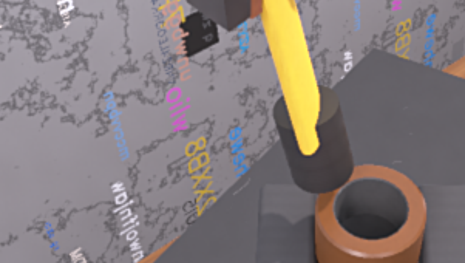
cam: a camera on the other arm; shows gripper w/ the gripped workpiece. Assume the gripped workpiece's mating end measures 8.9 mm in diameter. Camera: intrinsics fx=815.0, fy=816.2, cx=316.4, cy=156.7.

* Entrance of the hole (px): [370, 207]
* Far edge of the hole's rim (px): [371, 178]
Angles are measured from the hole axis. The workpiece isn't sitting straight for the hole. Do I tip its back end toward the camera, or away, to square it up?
Toward
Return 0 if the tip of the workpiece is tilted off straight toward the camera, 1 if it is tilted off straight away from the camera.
0
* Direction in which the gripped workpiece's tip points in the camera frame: [0.20, 0.71, 0.68]
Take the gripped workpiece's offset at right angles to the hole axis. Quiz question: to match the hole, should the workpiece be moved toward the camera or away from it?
Toward it
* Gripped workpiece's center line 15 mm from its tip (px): [300, 89]
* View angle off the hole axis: 34 degrees
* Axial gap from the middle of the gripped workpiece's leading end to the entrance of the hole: 2.3 mm
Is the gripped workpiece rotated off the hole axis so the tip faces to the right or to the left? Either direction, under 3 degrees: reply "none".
Right
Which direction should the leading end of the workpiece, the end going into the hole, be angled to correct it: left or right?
left
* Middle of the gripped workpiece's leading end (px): [323, 171]
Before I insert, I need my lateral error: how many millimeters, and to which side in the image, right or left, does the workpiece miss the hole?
6.8 mm, left
